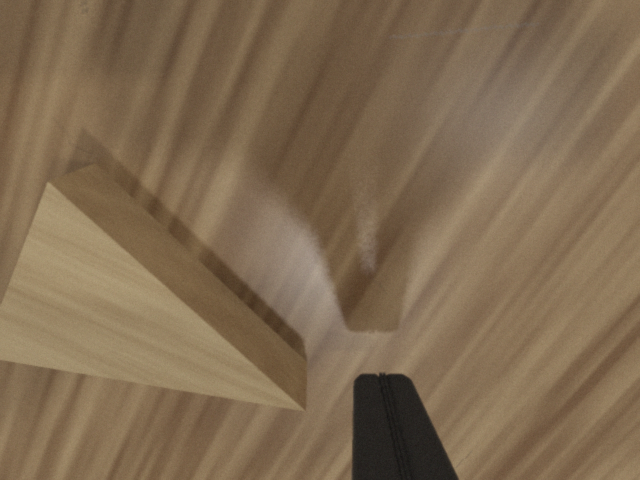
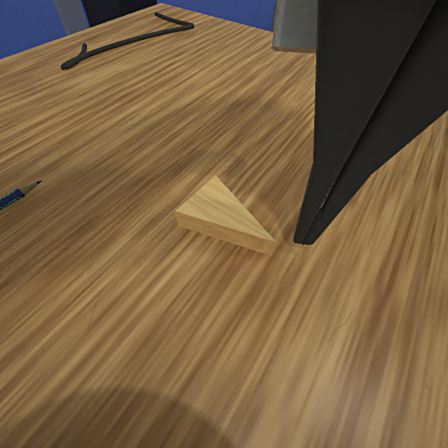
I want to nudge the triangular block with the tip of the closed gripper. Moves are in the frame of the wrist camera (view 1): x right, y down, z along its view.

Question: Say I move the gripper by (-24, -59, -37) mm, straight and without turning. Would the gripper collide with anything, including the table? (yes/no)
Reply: no
